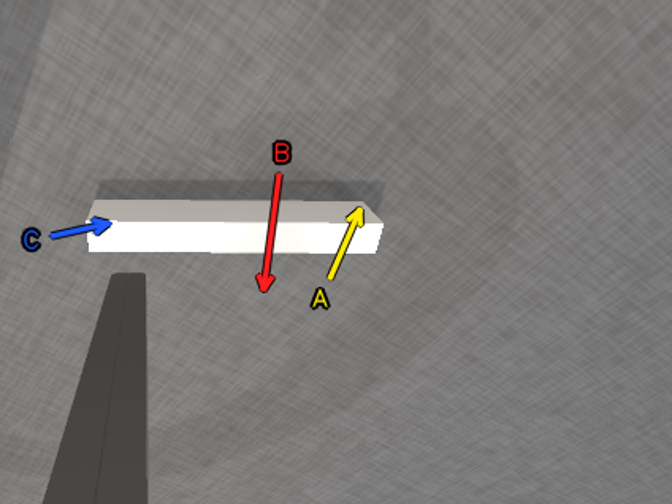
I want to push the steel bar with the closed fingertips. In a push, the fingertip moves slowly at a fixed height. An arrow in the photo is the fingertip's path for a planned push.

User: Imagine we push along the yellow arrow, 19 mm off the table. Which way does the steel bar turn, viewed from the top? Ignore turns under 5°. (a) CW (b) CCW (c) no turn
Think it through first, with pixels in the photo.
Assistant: The push goes from [330, 277] to [359, 210].
In the photo, it goes mostly up.
The center of mass is at [229, 225].
The push's line passes right of the center of mass.
Pushing up, right of the center of mass, turns it counterclockwise.
Answer: b
